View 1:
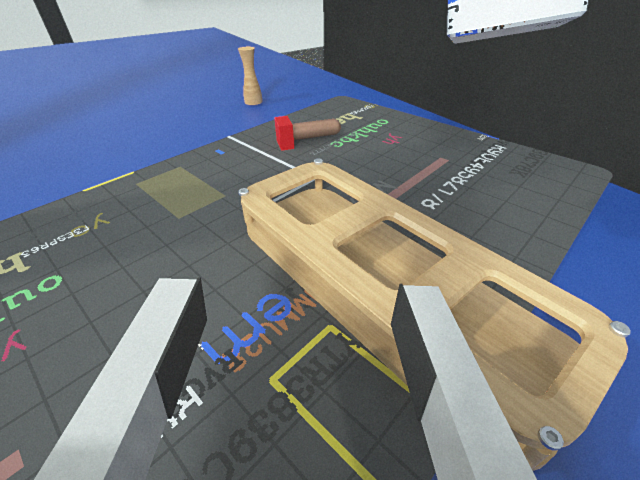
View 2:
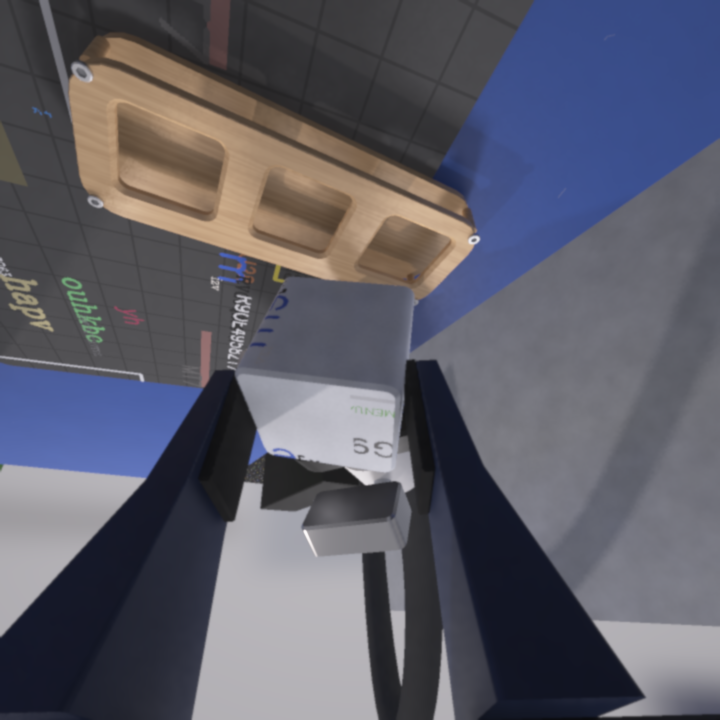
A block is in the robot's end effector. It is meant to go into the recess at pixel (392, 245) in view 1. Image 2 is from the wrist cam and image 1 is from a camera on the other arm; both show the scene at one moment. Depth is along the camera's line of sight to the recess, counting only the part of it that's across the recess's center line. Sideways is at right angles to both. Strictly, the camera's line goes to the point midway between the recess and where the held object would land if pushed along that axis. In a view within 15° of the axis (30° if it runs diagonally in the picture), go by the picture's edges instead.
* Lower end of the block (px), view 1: (507, 32)
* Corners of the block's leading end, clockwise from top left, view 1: (449, 37), (583, 15), (557, 27), (454, 43)
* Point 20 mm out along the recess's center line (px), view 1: (397, 209)
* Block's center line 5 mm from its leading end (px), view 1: (508, 14)
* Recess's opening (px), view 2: (300, 218)
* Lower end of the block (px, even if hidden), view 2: (350, 329)
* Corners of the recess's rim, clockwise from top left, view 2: (271, 166), (356, 201), (323, 258), (250, 233)
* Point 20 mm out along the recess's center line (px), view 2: (298, 248)
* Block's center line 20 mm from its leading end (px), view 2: (335, 379)
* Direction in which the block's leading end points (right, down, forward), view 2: [0.18, -0.71, 0.68]
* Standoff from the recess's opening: 82 mm
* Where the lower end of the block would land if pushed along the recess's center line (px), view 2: (347, 166)
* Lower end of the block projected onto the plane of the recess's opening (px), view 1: (450, 225)

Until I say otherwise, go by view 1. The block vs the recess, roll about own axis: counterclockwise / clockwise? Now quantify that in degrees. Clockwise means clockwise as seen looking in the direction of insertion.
Counterclockwise, 29 degrees

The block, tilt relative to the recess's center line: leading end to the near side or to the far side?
Near side

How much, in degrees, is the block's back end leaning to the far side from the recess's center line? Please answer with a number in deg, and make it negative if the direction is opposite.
13

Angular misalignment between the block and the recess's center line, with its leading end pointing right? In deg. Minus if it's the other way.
11

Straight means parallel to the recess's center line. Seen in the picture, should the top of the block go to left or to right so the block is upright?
right

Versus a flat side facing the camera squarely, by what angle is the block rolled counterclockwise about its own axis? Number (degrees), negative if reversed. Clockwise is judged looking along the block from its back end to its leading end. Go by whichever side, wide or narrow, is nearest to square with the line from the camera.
4

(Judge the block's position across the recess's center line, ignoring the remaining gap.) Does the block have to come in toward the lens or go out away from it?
in

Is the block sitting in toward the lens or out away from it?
out

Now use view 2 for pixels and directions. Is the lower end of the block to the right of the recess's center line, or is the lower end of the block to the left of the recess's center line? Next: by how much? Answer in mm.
Right, 20 mm
